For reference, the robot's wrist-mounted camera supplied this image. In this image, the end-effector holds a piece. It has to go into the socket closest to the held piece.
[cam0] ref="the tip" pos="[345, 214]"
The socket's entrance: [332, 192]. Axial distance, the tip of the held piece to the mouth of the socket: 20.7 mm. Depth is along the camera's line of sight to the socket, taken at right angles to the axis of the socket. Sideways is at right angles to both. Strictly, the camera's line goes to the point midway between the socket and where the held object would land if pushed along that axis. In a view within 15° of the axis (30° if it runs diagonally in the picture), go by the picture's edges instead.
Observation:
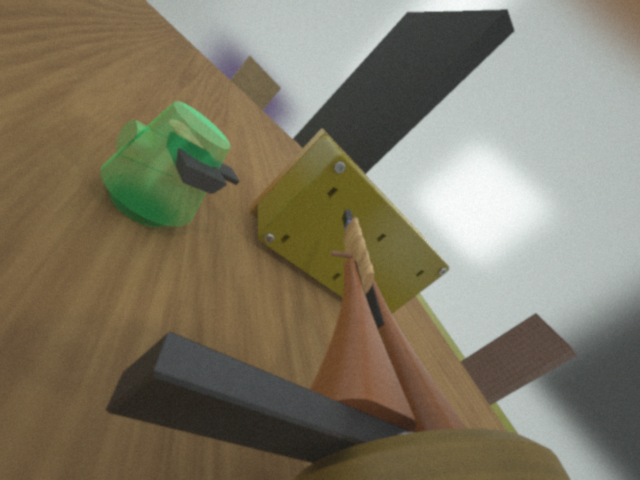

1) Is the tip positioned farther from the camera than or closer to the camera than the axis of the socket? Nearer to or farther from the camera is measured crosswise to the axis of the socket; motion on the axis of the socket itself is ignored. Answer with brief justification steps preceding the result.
Tip at [345, 214], socket at [332, 192]
Gap along the axis ≈ 20.7 mm
Pushed straight in, it lands at [336, 196]
Its miss has a component of 6.3 px farther from the camera
Scale that way ≈ 1.65 px/mm
Offset = 6.3 / 1.65 = 3.8 mm
So: Farther

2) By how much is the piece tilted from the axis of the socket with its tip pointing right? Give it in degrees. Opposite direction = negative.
+7

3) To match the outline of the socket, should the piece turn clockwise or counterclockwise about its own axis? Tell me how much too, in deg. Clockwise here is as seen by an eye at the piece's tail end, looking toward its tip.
Clockwise, 30°

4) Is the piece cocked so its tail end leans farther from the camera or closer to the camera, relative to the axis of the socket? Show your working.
Tip at [345, 214]
30 mm back along its center line: [356, 253]
If it were straight, that would be at [363, 247]
The difference has a component of 2.5 px farther from the camera
At about 1.92 px/mm, that's 2.5 / 1.92 = 1.3 mm
Its tail end leans asin(1.3 / 30) = 2° that way, so its tip points closer to the camera
So: Farther

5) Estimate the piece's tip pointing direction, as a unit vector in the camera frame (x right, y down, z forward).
[-0.07, -0.62, 0.78]

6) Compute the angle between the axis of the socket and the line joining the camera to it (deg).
26°

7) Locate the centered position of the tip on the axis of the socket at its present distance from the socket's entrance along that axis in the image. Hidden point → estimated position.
[340, 208]
